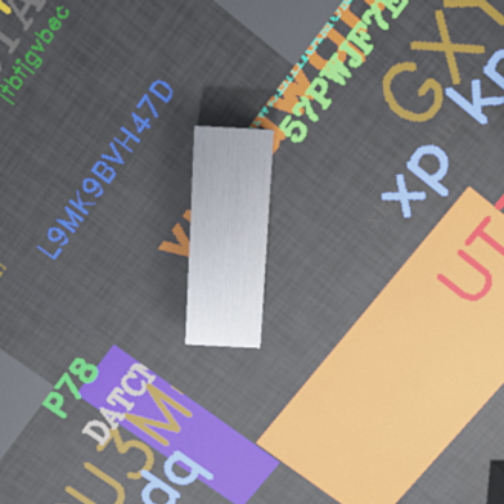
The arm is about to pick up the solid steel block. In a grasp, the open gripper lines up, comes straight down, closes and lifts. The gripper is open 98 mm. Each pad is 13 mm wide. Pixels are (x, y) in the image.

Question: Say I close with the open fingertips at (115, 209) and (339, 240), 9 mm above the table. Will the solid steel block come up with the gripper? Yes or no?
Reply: Yes
